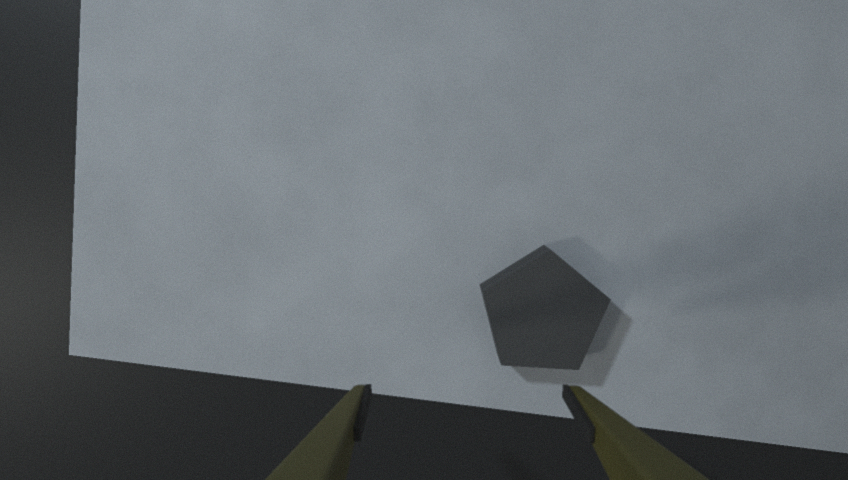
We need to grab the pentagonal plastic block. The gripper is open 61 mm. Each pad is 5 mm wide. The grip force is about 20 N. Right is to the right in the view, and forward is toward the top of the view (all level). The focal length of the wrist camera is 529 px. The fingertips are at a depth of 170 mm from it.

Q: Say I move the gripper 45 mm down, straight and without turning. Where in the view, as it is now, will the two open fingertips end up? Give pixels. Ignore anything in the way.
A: [383, 343] and [534, 343]

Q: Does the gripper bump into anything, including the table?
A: Yes
